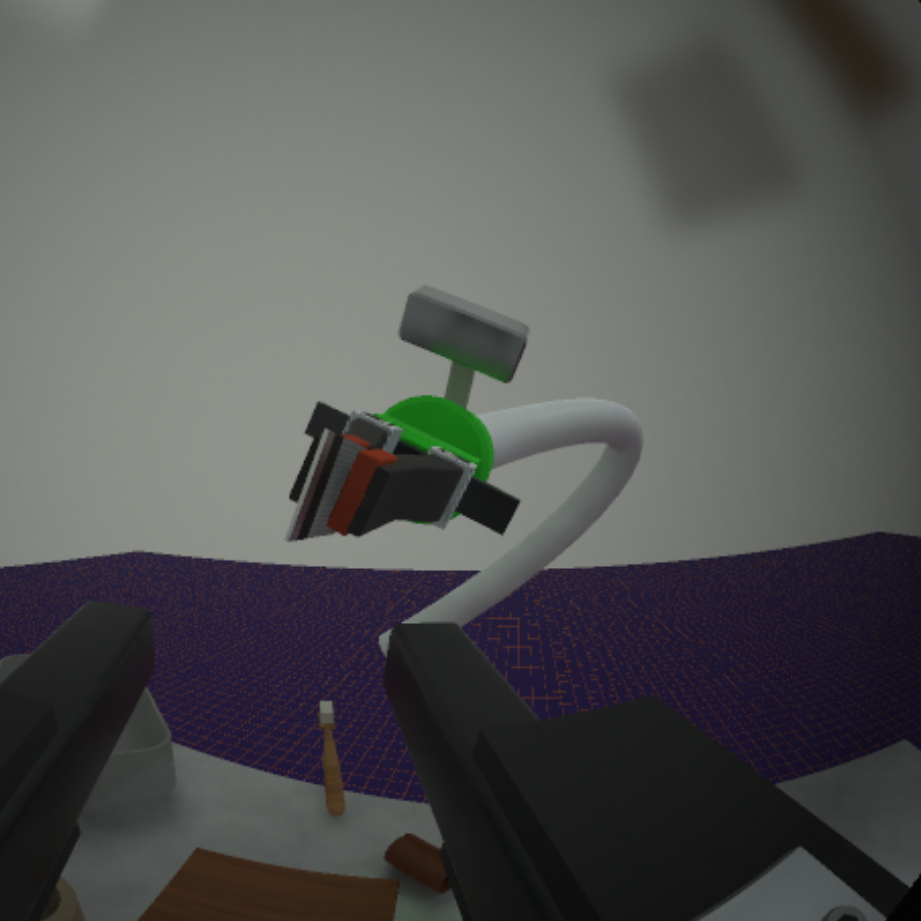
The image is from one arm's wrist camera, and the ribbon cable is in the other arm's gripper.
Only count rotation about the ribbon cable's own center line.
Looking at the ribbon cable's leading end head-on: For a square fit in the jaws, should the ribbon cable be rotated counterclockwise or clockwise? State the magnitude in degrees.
clockwise, 7°
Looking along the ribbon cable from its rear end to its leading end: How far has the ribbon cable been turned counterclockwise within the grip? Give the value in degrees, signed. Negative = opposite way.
-7
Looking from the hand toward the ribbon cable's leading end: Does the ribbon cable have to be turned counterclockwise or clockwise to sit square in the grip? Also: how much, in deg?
counterclockwise, 7°
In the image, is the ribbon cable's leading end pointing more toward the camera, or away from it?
toward
